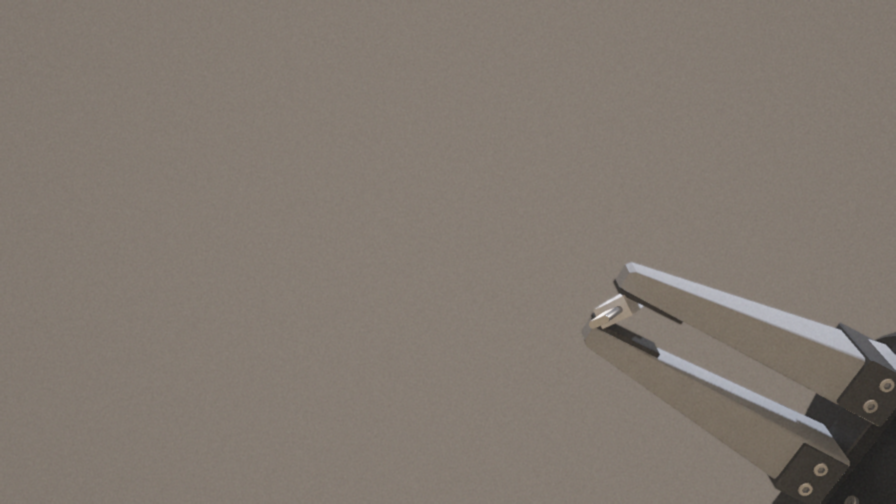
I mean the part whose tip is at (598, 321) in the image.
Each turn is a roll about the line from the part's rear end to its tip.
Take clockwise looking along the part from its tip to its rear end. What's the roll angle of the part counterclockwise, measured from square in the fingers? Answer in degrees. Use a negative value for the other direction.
-30
